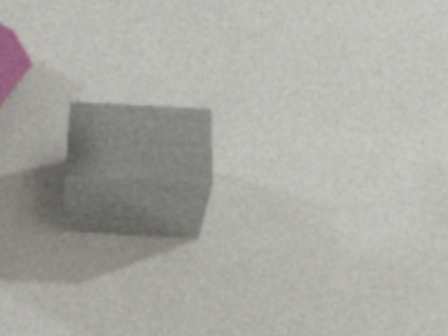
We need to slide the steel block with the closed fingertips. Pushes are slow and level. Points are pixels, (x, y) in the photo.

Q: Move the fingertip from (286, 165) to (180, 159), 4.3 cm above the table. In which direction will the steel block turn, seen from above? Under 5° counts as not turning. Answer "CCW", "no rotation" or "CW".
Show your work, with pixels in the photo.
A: In the photo, it goes mostly left.
The center of mass is at (135, 171). Projected to the push's height, it's at (137, 157).
The push's line passes through the center of mass.
Pushing left, through the center of mass, slides it with almost no turn.
Answer: no rotation
